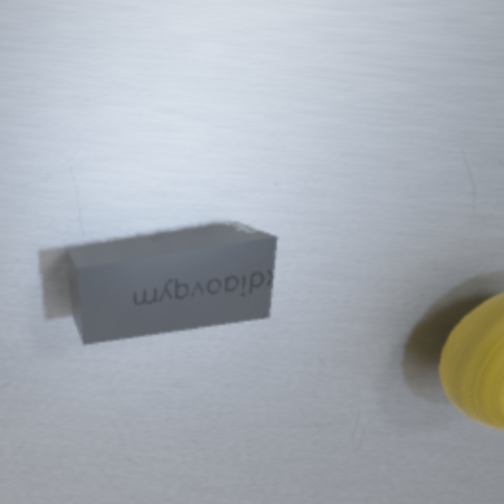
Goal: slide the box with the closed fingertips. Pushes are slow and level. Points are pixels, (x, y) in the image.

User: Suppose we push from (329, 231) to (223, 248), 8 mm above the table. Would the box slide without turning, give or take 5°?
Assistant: Yes.
